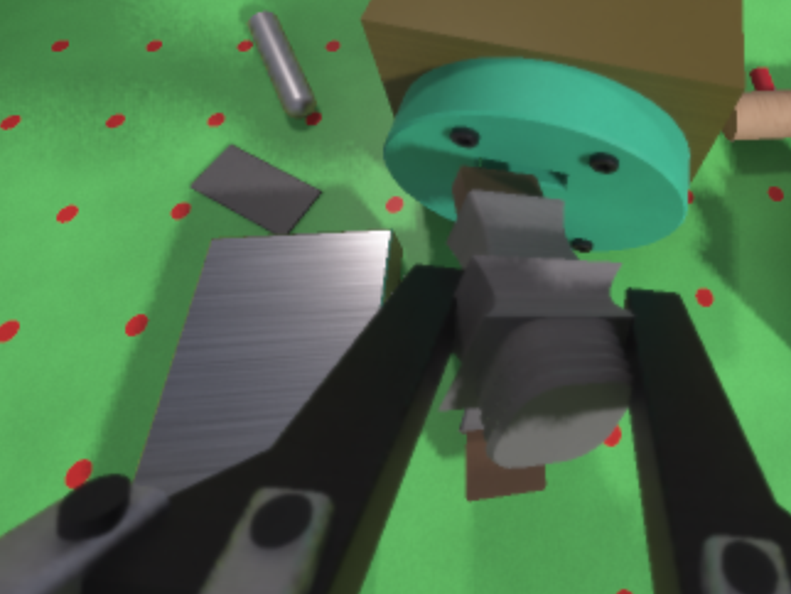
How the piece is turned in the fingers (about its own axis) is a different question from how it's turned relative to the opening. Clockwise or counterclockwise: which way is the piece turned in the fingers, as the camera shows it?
clockwise

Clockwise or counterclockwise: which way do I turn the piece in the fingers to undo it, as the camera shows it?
counterclockwise

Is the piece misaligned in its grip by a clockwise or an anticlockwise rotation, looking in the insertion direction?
Clockwise

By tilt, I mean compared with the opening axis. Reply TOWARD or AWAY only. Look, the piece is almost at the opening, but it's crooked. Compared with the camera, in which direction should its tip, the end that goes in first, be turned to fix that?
TOWARD

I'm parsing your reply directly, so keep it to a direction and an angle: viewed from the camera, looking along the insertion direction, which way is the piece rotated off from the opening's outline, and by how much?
clockwise 22°

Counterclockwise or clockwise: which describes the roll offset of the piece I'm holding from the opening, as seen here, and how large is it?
Clockwise, 22°.

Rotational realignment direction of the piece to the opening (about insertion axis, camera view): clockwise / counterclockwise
counterclockwise

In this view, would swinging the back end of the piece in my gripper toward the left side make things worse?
No

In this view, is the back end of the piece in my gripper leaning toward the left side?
No

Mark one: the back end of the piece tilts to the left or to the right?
right

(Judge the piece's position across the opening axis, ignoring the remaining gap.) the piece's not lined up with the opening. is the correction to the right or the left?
to the right

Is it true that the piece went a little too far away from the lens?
No

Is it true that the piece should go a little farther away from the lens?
Yes
